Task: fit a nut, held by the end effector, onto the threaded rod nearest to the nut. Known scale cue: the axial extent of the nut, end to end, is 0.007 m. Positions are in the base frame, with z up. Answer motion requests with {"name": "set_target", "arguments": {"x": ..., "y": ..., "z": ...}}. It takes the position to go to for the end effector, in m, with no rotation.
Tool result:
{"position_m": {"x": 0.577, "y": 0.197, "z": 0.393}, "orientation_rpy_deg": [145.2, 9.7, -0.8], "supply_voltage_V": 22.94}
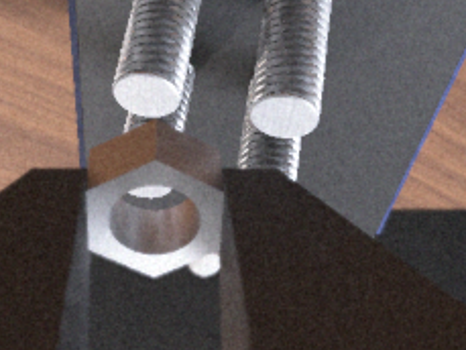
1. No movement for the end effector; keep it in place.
{"name": "set_target", "arguments": {"x": 0.577, "y": 0.197, "z": 0.393}}
